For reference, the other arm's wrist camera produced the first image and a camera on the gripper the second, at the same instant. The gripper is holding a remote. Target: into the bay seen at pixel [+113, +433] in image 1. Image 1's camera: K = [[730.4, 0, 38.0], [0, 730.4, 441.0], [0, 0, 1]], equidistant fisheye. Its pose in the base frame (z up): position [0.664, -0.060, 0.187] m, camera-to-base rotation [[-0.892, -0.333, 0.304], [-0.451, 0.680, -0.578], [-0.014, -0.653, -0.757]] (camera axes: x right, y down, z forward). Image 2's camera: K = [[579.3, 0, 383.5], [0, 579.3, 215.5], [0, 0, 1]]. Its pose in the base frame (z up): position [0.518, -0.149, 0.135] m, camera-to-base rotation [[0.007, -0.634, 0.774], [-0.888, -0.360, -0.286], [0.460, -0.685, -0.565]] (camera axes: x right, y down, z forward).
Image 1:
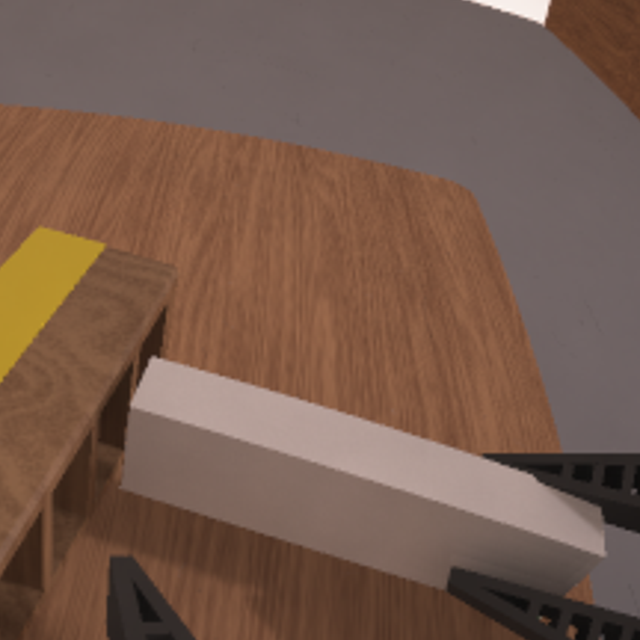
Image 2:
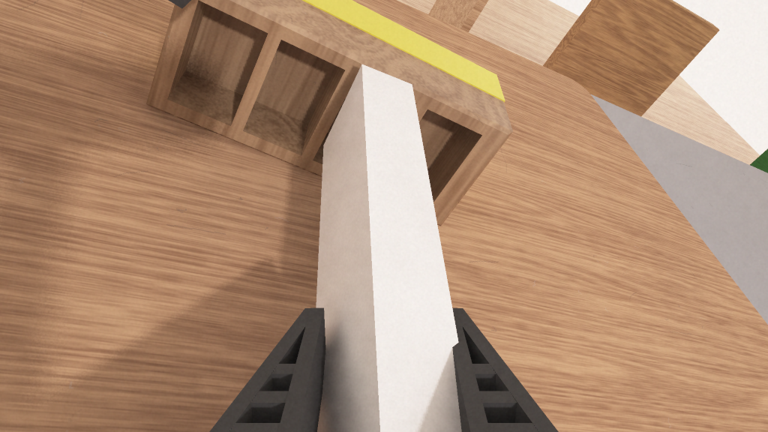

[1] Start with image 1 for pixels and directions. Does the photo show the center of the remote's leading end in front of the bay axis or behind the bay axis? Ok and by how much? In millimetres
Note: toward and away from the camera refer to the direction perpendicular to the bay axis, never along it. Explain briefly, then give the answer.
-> Image 1: tip at (135, 424), bay at (113, 433)
Image 2: tip at (366, 115), bay at (362, 133)
Let g be the gap along the axis, d the offset away from image 1's camera, and s the offset downward in image 1
s ≈ -4.5 mm
In image 1 it looks 4.8 mm out along the axis: 0.98 g + 0.21 d = 4.8
In image 2 it looks -6.4 mm out along the axis: 0.52 g + 0.81 d + 0.26 s = -6.4
Solving: g = 7.3 mm, d = -11.1 mm
Answer: In front, 11.1 mm
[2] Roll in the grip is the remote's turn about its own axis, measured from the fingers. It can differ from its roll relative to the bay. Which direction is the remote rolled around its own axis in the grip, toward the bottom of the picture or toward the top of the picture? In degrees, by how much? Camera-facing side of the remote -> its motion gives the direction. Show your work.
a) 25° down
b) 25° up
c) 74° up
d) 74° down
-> Across its tip, its midline runs from (124, 450) to (145, 400)
Square in the fingers, that would run from (124, 456) to (145, 393)
So it's rolled about 25° toward the top of the picture
Answer: b
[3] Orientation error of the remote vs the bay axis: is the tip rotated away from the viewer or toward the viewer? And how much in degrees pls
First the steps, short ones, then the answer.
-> If it were straight, the remote would be seen about 79° from end-on
It's seen about 82° from end-on
Its tail end leans 82 - 79 = 3° away from the viewer, so its tip points toward the viewer
Answer: Toward, 3°
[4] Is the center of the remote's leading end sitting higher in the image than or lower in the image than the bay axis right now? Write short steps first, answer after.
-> Tip at (135, 424), bay at (113, 433)
Gap along the axis ≈ 7.4 mm
Pushed straight in, it lands at (110, 416)
Its miss has a component of 15.8 px toward the top of the picture
Scale that way ≈ 3.53 px/mm
Offset = 15.8 / 3.53 = 4.5 mm
Answer: Higher
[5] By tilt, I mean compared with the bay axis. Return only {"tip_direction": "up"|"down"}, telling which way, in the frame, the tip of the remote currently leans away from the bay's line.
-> {"tip_direction": "down"}
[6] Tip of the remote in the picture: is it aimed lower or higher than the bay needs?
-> lower
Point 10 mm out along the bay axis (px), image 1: (145, 445)
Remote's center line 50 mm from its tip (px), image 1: (310, 478)
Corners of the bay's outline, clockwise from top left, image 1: (134, 356), (124, 450), (93, 505), (100, 413)
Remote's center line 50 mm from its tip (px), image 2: (371, 205)
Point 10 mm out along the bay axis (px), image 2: (361, 147)
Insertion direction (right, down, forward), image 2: [0.01, -0.63, 0.77]
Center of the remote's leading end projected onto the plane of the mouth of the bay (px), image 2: (366, 105)
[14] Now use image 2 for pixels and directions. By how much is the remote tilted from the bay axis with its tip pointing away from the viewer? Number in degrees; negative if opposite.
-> -2
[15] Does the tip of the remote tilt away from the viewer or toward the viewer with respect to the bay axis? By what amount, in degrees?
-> Toward, 2°
